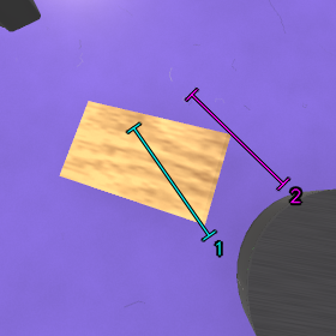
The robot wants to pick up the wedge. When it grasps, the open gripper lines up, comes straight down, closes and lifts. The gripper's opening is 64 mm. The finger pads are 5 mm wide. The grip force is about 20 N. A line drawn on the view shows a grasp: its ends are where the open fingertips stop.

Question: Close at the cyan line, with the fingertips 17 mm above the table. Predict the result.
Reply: It slips out of the fingers as they lift.
